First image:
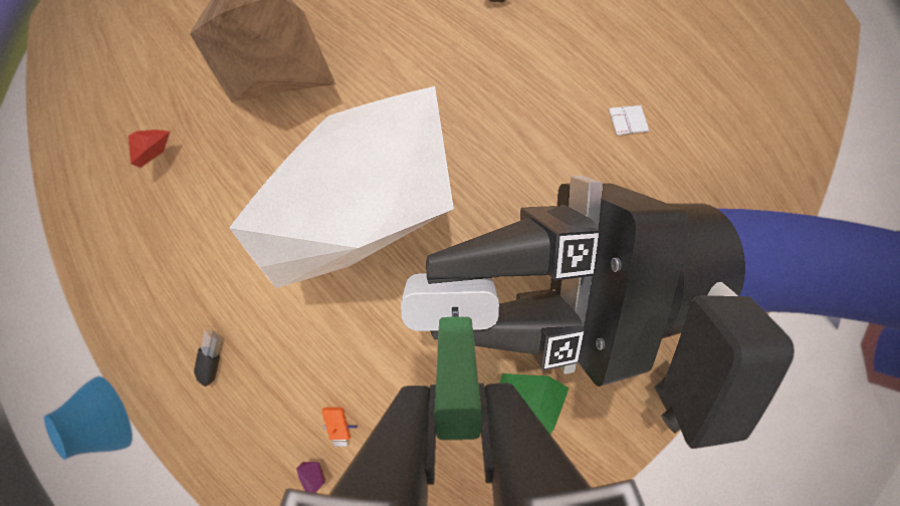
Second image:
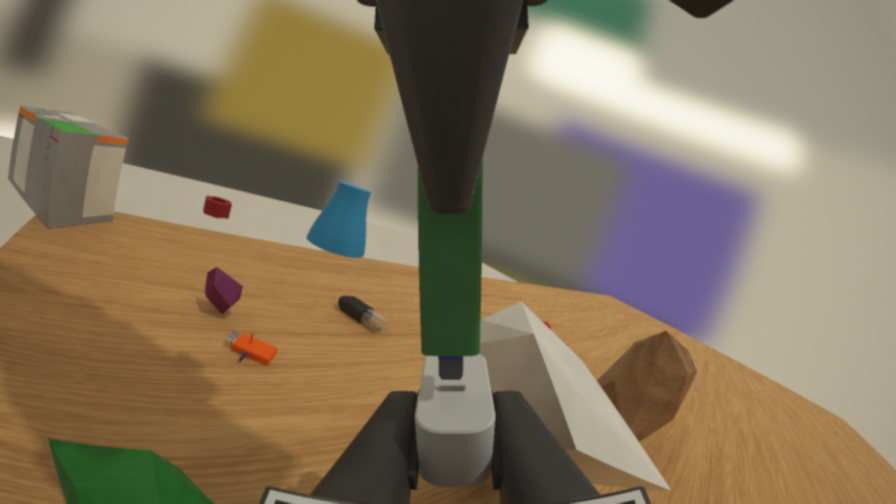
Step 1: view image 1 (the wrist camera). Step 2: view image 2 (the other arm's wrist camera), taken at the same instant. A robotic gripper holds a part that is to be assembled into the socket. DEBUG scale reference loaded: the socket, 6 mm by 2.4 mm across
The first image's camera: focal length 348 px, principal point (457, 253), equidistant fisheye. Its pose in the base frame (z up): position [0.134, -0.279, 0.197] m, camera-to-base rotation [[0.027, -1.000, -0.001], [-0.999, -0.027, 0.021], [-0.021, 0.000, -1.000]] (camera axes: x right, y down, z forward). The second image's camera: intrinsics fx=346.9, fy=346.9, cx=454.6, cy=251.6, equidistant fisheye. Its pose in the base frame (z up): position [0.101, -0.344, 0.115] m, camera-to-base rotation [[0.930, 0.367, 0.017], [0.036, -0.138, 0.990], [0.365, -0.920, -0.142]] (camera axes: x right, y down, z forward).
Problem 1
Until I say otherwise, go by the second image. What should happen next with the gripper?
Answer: It's lined up and straight, so guide it straight in.

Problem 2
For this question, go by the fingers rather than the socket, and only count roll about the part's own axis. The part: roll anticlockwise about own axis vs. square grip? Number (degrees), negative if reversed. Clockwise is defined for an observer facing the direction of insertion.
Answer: 0
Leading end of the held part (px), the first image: (455, 318)
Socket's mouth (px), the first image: (455, 314)
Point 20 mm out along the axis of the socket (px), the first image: (456, 349)
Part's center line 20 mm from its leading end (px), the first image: (456, 354)
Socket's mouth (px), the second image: (451, 387)
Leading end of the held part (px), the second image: (450, 378)
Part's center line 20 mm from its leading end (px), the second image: (450, 291)
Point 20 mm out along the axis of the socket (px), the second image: (450, 303)
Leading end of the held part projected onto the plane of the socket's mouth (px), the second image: (451, 387)
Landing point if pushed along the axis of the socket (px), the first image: (455, 314)
